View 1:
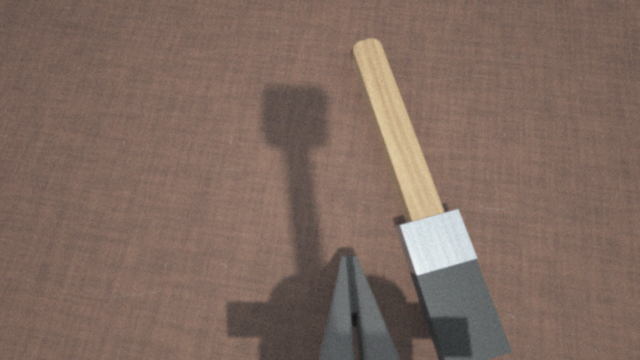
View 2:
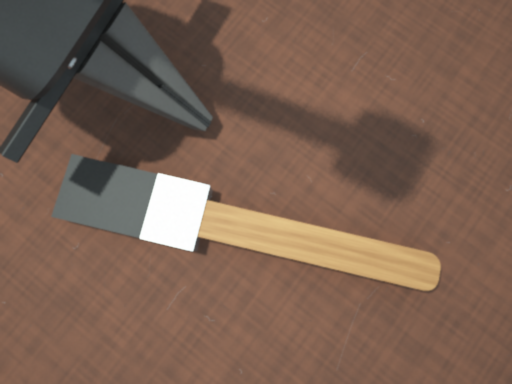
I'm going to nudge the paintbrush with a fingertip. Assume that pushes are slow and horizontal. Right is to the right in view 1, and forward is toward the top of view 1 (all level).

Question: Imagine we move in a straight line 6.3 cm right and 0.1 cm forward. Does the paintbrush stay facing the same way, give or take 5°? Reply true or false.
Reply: false
